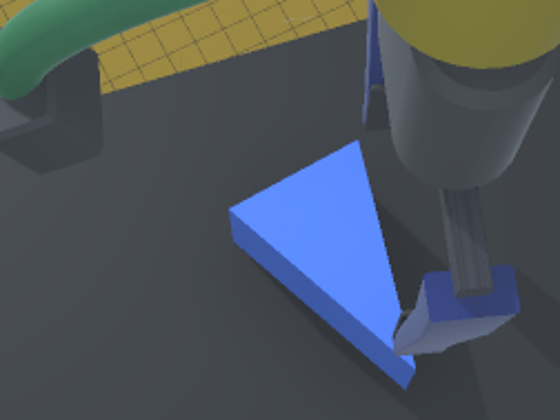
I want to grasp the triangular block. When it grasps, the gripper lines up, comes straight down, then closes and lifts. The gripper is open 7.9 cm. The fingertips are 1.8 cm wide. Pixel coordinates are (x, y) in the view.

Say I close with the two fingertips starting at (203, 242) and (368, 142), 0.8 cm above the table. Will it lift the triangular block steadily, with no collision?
Yes.
